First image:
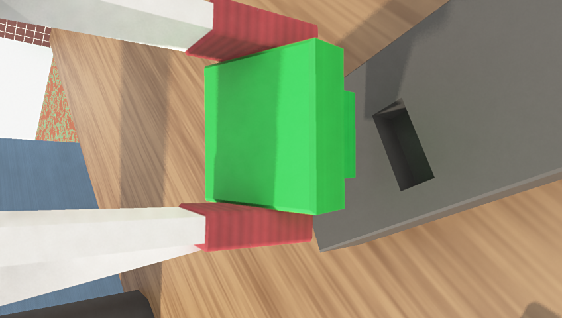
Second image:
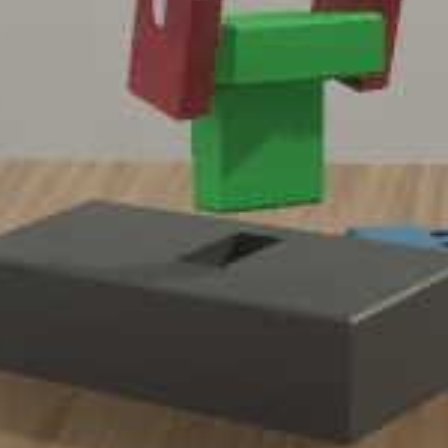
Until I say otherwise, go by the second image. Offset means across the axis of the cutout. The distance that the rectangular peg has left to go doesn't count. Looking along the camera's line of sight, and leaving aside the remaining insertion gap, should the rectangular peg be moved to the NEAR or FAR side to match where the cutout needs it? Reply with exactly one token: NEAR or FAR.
FAR

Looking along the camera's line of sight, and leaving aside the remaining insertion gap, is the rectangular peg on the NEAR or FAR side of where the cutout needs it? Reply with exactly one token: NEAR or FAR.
NEAR

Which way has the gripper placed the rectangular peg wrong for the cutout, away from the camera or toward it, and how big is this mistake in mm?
Toward the camera, 12 mm.

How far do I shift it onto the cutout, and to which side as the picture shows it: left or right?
6 mm to the left

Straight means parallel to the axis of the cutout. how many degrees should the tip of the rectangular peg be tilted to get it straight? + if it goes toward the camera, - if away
-7°

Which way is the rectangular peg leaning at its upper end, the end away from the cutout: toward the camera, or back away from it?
Back away from it

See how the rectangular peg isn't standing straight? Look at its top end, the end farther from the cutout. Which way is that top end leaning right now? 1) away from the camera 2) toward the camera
1
